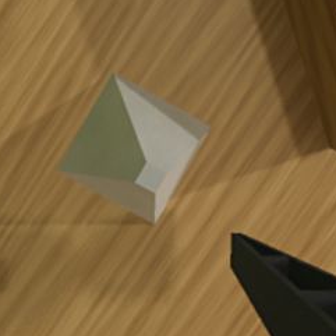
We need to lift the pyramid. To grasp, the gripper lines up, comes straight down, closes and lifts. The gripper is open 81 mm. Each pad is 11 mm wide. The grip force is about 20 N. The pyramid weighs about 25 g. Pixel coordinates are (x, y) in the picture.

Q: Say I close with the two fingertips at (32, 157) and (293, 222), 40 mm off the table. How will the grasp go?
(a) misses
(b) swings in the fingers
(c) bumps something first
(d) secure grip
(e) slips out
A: a
